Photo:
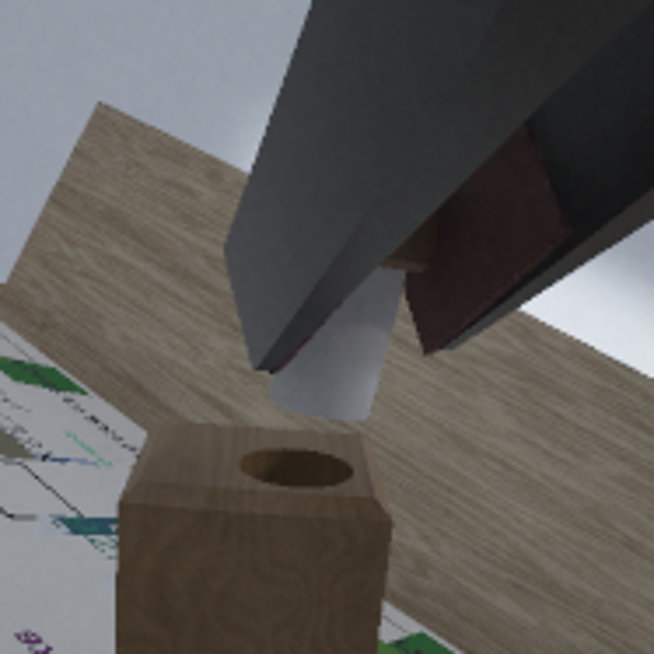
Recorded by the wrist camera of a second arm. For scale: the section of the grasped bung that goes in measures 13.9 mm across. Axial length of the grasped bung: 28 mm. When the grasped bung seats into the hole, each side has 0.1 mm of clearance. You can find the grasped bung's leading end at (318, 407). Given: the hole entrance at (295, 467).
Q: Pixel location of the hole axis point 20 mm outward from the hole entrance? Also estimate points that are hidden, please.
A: (309, 306)

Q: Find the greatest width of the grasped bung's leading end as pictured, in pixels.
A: 99 px

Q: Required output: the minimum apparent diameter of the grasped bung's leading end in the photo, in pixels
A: 18 px

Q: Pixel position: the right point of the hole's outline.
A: (353, 471)

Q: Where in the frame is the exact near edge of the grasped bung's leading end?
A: (318, 417)

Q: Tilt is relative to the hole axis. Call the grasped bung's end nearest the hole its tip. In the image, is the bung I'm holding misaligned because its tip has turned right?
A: No

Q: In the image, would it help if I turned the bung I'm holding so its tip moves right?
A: Yes

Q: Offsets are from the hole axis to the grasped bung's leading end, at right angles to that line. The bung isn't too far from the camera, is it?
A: No, it isn't.

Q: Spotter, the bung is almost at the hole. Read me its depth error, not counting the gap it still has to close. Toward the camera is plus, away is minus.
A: +3.9 mm

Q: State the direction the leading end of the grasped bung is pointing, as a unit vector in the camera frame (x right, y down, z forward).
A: [-0.18, 0.98, 0.06]

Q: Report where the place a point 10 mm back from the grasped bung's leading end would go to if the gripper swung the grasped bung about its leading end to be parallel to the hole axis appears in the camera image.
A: (325, 323)

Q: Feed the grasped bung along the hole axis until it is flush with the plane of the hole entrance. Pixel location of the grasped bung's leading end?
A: (312, 479)

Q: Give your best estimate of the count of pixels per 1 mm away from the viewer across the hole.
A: 2.7

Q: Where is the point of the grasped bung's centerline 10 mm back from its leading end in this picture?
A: (334, 323)

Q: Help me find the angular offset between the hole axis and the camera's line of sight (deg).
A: 71°

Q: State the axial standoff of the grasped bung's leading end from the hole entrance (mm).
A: 8.9 mm
